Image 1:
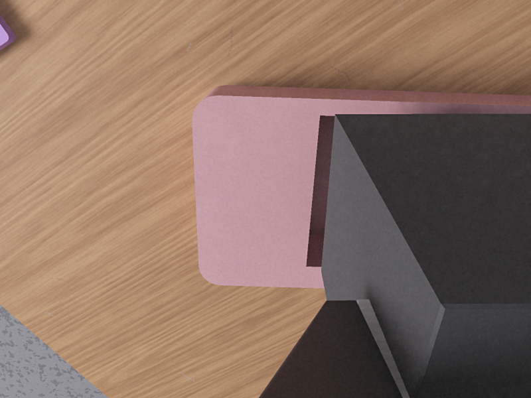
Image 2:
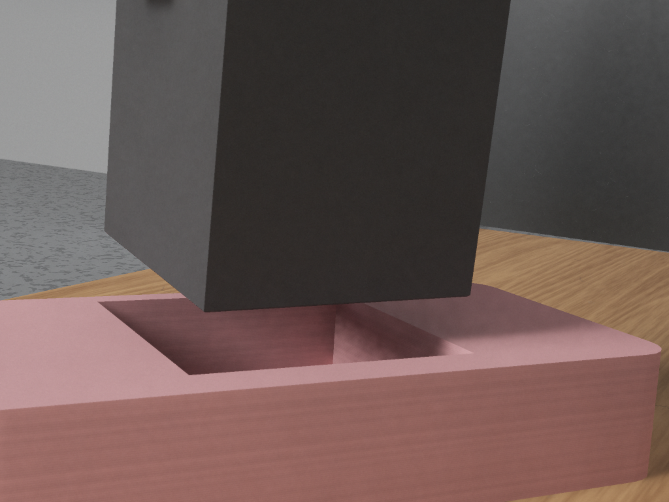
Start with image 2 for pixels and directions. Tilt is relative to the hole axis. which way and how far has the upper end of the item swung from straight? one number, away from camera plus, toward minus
-5°

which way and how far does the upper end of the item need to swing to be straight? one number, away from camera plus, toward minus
+5°

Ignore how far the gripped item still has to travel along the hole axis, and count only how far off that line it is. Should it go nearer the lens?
Yes

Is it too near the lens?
No

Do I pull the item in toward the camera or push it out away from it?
Pull it in toward the camera, 5.6 mm.

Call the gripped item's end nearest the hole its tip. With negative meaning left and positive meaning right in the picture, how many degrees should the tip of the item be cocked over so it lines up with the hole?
2°

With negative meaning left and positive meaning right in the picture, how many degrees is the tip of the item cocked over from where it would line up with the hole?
-2°
